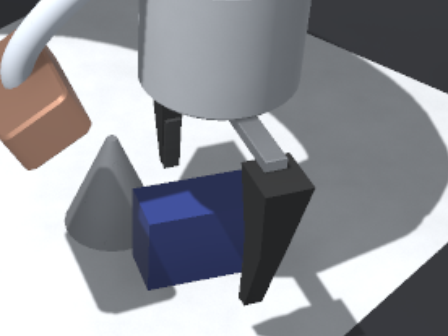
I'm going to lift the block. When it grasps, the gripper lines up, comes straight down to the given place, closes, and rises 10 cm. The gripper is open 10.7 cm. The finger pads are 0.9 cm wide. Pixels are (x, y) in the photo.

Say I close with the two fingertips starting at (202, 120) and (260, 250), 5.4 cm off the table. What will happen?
The fingers miss it, and close on air.
